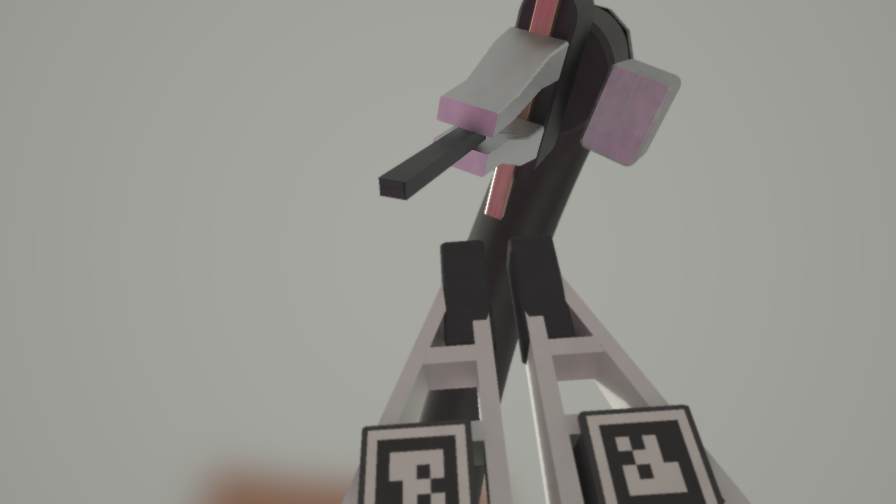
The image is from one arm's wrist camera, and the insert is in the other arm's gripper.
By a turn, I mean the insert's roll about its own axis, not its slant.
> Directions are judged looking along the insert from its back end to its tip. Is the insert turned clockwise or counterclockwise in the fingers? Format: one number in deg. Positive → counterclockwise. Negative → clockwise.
-11.3

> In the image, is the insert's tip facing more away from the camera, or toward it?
toward

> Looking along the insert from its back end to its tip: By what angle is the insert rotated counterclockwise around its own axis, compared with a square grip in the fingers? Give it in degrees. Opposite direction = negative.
-11.3
